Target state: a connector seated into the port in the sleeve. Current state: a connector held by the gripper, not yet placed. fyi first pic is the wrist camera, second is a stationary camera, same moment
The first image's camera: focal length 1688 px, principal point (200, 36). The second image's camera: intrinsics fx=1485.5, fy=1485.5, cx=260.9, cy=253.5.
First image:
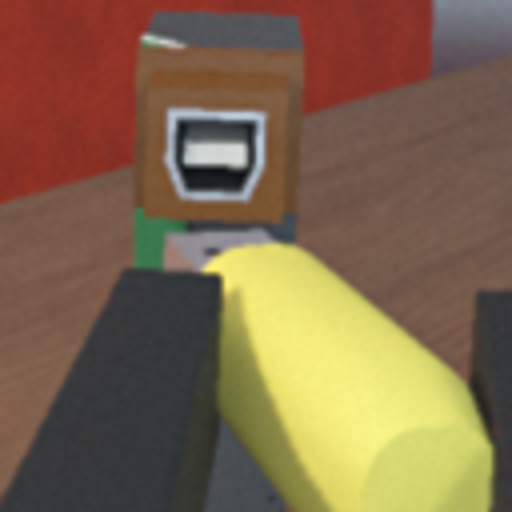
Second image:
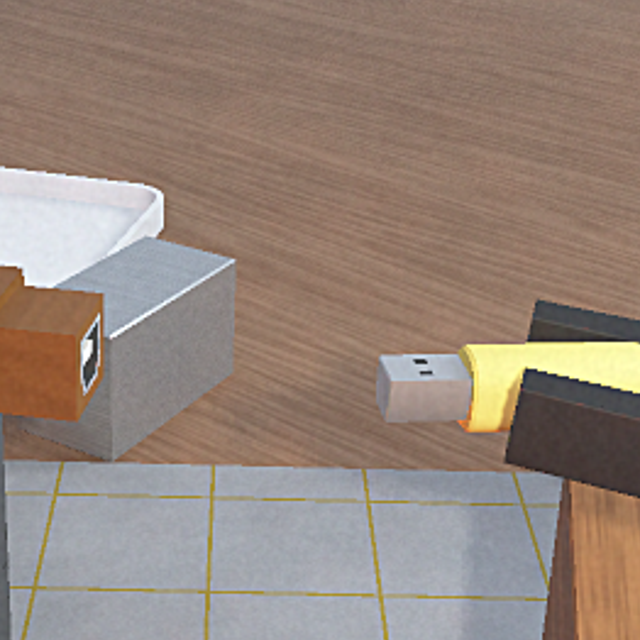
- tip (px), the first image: (211, 276)
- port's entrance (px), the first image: (215, 155)
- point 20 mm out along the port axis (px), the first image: (209, 199)
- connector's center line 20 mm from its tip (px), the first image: (293, 360)
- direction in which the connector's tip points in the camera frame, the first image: [-0.27, -0.15, 0.95]
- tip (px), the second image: (382, 390)
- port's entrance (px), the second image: (90, 356)
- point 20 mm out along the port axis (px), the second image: (223, 371)
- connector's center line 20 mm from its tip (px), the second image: (516, 387)
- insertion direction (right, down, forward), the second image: [-0.99, -0.10, 0.14]
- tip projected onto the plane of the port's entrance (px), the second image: (92, 359)
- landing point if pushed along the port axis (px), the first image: (222, 163)

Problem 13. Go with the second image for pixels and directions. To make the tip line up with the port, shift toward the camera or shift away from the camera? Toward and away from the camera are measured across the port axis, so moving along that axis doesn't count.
toward

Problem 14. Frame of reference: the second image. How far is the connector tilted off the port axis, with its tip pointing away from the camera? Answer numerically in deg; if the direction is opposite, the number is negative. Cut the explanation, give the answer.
-16

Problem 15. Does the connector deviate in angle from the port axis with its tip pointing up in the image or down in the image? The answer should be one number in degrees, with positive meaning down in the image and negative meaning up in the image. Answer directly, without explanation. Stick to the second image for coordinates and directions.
7

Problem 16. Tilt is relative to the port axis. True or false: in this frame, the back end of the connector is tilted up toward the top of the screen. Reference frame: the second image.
True

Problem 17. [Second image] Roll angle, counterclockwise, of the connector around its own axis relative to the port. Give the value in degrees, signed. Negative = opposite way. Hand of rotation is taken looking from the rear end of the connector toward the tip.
0

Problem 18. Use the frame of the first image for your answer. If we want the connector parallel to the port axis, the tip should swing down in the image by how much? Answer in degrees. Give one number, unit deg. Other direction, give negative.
1

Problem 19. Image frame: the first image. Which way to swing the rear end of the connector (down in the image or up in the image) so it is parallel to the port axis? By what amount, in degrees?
1° up

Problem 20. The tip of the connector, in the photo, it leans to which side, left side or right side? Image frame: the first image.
left

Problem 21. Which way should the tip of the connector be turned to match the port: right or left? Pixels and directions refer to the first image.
Right

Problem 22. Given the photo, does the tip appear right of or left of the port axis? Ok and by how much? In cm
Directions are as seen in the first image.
0.08 cm right

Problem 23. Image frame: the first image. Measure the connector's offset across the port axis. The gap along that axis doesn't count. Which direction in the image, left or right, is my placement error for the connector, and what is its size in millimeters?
Right, 0.8 mm
